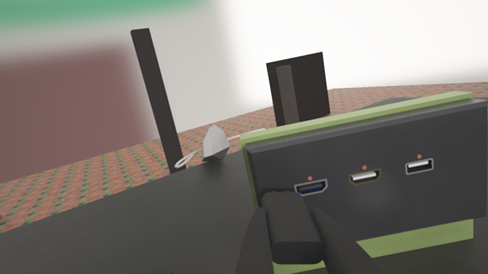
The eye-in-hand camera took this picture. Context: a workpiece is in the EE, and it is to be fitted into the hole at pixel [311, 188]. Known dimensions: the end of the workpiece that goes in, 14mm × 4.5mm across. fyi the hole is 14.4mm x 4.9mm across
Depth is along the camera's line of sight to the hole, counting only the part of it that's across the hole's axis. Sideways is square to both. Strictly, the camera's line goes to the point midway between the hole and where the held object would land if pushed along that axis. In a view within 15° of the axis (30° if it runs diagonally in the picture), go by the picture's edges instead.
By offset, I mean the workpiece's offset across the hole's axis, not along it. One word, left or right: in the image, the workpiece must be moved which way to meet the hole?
right
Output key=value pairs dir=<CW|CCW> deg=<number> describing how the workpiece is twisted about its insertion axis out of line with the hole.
dir=CW deg=11
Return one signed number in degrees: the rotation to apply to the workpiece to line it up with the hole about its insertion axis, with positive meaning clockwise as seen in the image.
-11
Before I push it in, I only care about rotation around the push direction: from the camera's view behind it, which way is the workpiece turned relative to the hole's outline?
Clockwise
